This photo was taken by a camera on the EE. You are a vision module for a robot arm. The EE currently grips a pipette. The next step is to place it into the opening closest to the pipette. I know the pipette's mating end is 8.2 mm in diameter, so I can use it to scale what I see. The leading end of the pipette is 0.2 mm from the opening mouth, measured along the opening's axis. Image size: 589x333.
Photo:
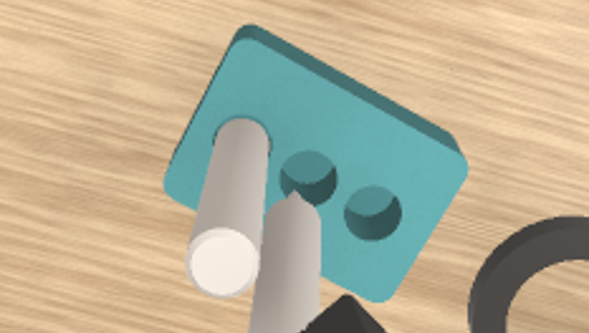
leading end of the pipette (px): (294, 194)
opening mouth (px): (308, 179)
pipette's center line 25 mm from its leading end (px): (291, 233)
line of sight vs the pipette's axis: 17.4°
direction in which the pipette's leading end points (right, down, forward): [0.02, -0.42, 0.91]
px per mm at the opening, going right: 4.7
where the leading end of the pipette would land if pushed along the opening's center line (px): (294, 194)
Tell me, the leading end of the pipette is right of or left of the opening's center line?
left
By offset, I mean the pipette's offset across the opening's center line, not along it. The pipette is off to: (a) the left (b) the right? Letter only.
a
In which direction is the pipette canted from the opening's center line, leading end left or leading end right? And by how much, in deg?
1.4° right
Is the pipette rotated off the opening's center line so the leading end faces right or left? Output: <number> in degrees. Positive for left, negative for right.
-1.4
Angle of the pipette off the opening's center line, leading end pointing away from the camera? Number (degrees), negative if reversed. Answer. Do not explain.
-1.3
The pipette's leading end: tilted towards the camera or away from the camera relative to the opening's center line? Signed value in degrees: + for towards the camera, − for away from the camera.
1.3
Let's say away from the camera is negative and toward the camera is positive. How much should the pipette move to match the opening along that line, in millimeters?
+3.3 mm
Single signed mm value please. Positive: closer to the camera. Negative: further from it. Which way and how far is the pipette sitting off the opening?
-3.3
